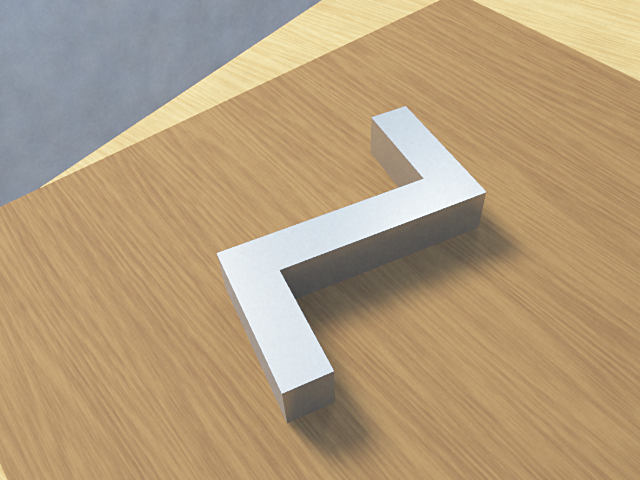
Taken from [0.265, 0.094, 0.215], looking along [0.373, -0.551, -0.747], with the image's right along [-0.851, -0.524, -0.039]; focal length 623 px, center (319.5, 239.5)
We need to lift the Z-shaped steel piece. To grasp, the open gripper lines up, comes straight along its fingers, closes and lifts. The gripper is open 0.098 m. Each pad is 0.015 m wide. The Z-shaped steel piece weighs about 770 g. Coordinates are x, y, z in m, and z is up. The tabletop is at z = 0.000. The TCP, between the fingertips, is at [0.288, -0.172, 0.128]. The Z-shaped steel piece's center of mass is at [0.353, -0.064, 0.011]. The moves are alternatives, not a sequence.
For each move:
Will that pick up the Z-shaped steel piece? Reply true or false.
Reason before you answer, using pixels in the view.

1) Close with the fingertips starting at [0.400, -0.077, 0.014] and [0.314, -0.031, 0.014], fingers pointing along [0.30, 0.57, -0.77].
Open fingertips: [283, 181] and [404, 330]
Their height above the table: 0.014 m
Way in: clear.
The fingers overlap it by 0.017 m from their tips.
Width at the pads: 0.020 m
Once gripped, the pads press on it head-on.
Weight: about 770 g
Center of mass: [355, 239]
The pads can hold that.
Answer: true

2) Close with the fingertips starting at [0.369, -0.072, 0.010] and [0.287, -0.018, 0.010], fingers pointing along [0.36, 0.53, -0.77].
Open fingertips: [334, 217] and [452, 395]
Their height above the table: 0.010 m
Way in: clear.
The fingers overlap it by 0.023 m from their tips.
Width at the pads: 0.019 m
Once gripped, the pads press on it head-on.
Weight: about 770 g
Center of mass: [355, 239]
The pads can hold that.
Answer: true

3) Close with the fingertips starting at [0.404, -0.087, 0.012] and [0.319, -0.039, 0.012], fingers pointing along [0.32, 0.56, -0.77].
Open fingertips: [288, 168] and [401, 311]
Their height above the table: 0.012 m
Way in: clear.
The fingers overlap it by 0.020 m from their tips.
Width at the pads: 0.019 m
Once gripped, the pads press on it head-on.
Weight: about 770 g
Center of mass: [355, 239]
The pads can hold that.
Answer: true

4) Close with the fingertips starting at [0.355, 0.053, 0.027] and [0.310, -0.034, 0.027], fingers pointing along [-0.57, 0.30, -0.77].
Open fingertips: [168, 445] and [419, 309]
Their height above the table: 0.027 m
Way in: clear.
The fingers overlap it by 0.001 m from their tips.
They meet a corner or a slope.
That's too steep for friction to hold.
Answer: false

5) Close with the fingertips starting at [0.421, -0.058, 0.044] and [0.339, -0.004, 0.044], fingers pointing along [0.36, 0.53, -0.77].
Open fingertips: [213, 141] and [304, 308]
Their height above the table: 0.044 m
Way in: clear.
Between the pads: nothing. They close 0.022 m short of it.
Answer: false

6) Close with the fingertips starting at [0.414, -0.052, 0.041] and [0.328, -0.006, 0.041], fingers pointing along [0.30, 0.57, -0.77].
Open fingertips: [218, 159] and [337, 322]
Their height above the table: 0.041 m
Way in: clear.
Between the pads: nothing. They close 0.018 m short of it.
Answer: false
